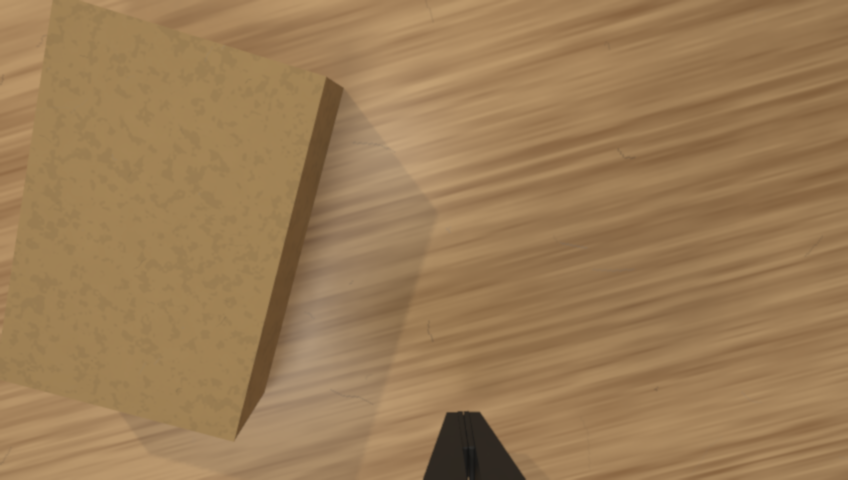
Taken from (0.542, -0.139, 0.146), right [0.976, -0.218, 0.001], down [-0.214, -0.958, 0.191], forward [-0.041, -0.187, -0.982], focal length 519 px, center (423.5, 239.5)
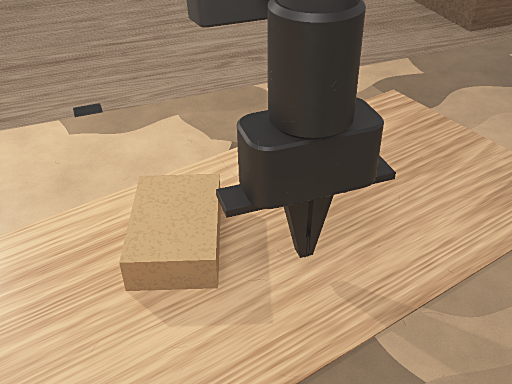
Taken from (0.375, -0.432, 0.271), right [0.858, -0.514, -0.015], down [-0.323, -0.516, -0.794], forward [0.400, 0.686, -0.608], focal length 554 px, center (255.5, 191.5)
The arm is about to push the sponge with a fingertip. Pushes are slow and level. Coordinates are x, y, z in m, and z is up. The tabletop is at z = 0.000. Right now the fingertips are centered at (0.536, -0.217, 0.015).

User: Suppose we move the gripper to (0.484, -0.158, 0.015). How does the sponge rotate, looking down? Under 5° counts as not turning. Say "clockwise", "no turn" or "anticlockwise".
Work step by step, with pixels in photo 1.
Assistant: The push goes from (463, 425) to (218, 263).
In photo 1, it goes mostly left.
The center of mass is at (177, 226). Projected to the push's height, it's at (173, 228).
The push's line passes through the center of mass.
Pushing left, through the center of mass, slides it with almost no turn.
Answer: no turn

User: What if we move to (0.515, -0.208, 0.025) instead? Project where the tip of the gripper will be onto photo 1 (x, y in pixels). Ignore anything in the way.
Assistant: (379, 429)
